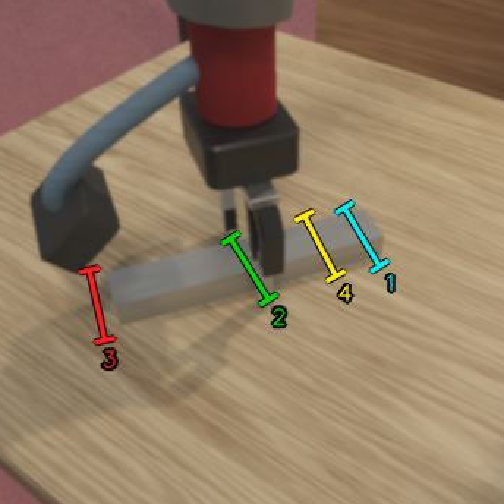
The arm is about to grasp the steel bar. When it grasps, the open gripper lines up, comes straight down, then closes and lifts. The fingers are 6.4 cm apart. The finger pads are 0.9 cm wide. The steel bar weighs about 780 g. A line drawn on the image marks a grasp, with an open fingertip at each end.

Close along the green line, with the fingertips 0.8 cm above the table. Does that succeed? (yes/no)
yes
